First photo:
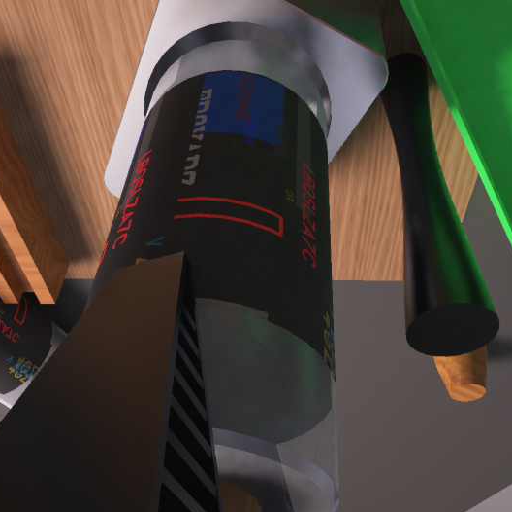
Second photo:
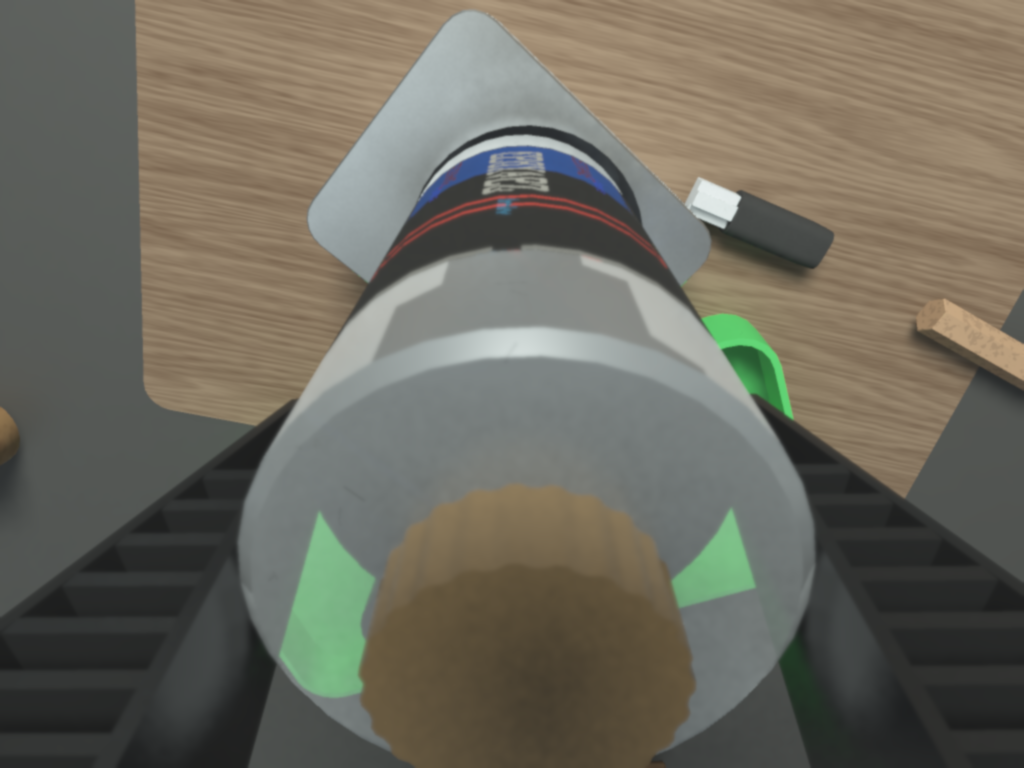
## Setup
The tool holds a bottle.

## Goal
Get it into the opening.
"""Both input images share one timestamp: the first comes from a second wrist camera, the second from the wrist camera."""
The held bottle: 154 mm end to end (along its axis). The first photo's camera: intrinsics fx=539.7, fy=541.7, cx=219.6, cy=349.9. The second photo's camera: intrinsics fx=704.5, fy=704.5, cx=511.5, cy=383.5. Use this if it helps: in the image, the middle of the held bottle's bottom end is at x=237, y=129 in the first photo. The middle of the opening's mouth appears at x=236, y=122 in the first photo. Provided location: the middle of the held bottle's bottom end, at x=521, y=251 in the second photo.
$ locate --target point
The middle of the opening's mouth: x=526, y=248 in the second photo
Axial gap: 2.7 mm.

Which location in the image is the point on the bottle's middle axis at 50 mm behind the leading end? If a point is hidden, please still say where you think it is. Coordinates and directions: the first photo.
x=224, y=220
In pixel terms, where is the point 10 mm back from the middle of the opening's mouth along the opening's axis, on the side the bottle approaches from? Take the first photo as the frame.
x=234, y=137
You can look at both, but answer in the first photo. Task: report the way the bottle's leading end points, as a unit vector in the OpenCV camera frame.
[0.10, -0.81, 0.58]
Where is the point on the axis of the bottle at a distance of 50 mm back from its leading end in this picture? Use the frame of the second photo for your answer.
x=522, y=312
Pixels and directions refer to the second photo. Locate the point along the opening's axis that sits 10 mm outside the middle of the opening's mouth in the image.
x=526, y=258
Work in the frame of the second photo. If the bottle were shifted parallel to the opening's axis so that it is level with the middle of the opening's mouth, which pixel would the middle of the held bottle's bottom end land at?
x=521, y=248
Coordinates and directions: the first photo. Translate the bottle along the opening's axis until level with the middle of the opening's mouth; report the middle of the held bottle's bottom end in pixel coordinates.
x=237, y=125
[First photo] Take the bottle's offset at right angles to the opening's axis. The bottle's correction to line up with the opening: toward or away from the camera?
Toward
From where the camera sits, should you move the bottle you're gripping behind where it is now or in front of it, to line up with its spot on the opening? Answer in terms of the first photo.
In front
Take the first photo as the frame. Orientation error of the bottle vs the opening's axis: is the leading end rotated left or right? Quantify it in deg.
0 degrees
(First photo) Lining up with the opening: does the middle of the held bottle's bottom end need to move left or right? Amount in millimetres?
left, 1 mm
